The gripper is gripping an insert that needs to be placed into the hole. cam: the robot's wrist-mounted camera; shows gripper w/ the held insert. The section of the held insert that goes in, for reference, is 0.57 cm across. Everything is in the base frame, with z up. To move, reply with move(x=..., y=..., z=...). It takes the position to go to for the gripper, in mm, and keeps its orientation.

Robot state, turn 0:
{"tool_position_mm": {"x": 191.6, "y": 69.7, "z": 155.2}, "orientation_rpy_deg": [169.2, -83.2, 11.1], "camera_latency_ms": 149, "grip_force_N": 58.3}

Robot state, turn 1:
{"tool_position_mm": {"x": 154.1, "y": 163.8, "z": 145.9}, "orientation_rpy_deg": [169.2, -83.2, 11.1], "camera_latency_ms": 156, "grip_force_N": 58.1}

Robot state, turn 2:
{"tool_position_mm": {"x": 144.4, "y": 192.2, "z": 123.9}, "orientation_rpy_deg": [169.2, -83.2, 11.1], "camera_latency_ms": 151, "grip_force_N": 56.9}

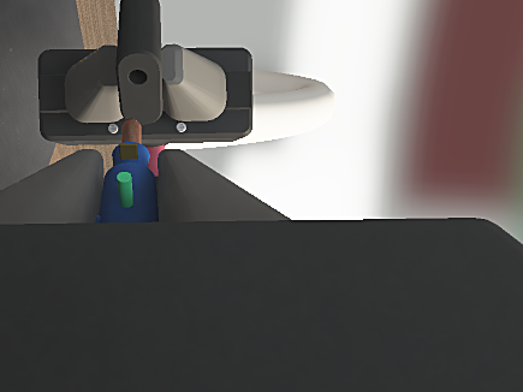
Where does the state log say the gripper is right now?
{"x": 144.4, "y": 192.2, "z": 123.9}
